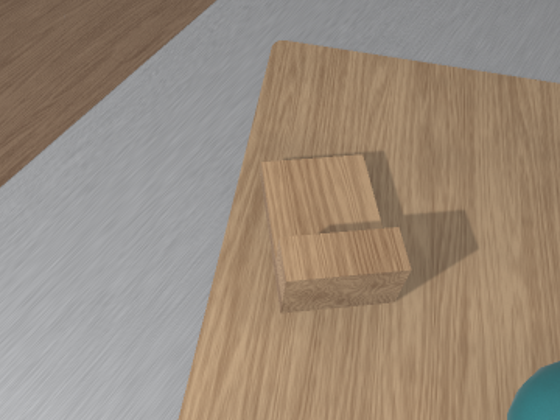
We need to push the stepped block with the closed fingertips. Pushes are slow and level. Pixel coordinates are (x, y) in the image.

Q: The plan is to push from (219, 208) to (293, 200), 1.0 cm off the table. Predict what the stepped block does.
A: It slides, and turns clockwise by about 20° (seen from above).
